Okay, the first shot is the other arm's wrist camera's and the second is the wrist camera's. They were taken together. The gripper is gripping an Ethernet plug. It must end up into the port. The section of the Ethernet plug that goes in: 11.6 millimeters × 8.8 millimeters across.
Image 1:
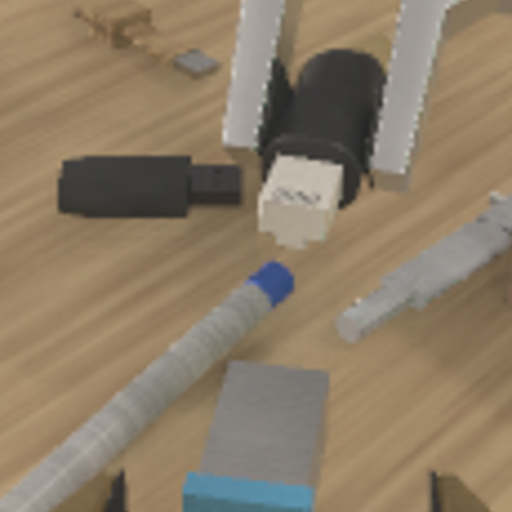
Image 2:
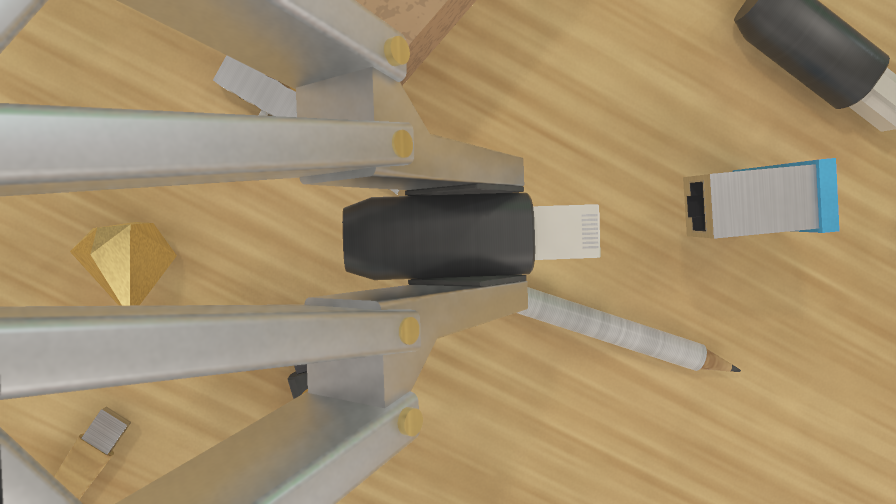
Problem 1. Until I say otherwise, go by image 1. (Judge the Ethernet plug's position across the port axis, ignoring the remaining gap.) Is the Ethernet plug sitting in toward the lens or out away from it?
in
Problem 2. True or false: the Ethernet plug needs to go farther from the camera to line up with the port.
True
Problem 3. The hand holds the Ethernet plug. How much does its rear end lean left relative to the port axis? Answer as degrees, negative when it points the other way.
-3
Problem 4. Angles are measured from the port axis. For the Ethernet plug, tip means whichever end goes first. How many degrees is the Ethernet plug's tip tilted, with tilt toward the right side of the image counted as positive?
-3°
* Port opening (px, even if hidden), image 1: (278,402)
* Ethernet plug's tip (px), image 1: (291,220)
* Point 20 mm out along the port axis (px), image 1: (297,323)
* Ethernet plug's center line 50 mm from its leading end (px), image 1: (344,86)
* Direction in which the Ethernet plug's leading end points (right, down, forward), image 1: [-0.17, 0.58, -0.79]
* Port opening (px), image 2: (697,206)
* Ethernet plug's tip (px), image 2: (595,231)
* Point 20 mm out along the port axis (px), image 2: (618,214)
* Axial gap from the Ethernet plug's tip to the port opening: 29.9 mm
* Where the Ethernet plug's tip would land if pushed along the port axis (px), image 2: (726,218)
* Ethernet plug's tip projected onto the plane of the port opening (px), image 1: (261,330)
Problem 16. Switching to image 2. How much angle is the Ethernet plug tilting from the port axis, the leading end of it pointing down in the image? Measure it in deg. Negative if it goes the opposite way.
3
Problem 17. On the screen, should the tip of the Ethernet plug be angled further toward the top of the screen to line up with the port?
Yes
